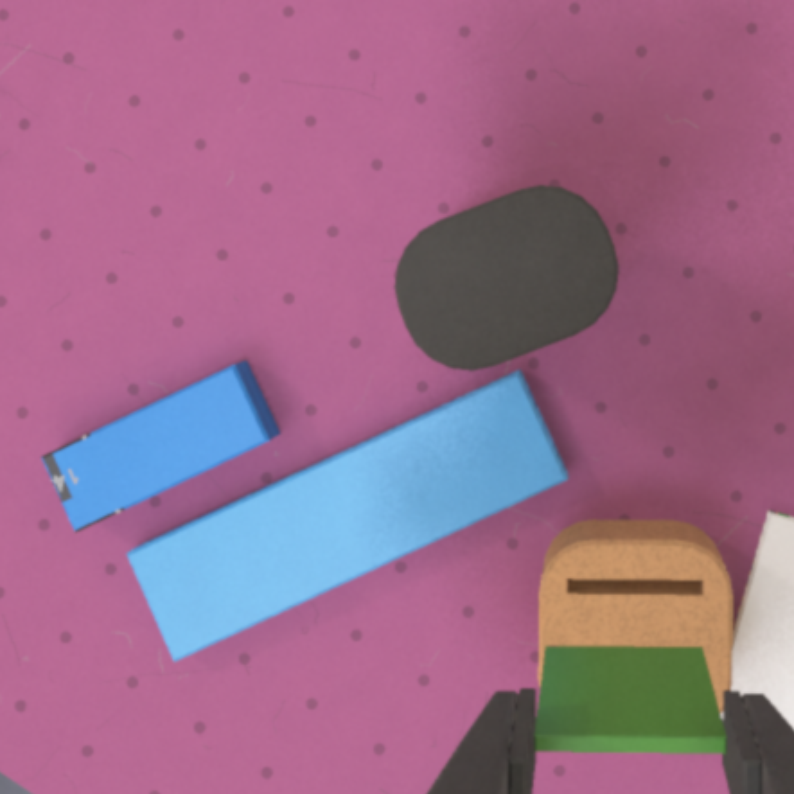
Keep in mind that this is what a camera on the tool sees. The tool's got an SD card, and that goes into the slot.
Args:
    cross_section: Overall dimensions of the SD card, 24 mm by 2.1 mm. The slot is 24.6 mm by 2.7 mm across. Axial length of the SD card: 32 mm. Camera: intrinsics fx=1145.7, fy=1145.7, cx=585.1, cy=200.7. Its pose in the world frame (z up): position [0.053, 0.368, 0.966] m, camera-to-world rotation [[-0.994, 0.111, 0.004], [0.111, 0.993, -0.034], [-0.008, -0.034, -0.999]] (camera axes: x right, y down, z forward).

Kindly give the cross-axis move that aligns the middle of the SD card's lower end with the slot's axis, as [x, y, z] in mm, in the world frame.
[-2.8, 0.0, 0.0]
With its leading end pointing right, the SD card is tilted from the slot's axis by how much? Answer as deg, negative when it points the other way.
0
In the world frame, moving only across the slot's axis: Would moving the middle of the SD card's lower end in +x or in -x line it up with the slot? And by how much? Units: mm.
3 mm -x
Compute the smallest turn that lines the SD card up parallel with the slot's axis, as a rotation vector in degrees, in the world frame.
[0, 0, 0]
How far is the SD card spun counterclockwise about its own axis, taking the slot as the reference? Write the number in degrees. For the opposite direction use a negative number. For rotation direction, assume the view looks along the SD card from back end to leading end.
0
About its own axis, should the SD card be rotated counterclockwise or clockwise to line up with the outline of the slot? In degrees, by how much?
0 deg
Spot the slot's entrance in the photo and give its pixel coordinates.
(635, 587)
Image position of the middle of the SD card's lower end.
(623, 652)
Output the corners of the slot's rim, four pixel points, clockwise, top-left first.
(566, 578), (703, 580), (703, 595), (566, 594)
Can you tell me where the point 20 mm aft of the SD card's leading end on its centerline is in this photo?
(627, 705)
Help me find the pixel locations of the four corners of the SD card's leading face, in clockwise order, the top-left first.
(545, 644), (702, 646), (702, 660), (545, 658)
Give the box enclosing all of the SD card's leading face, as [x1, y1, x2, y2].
[545, 644, 702, 660]
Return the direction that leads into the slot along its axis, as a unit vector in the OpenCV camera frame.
[0.01, 0.03, 1.00]
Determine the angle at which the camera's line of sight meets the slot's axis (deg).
17
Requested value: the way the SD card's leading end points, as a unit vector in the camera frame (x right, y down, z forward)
[0.01, 0.03, 1.00]
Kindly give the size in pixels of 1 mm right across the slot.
5.5
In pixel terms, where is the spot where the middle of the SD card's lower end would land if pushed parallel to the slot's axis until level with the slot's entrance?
(619, 589)
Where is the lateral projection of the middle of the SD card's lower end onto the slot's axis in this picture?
(642, 650)
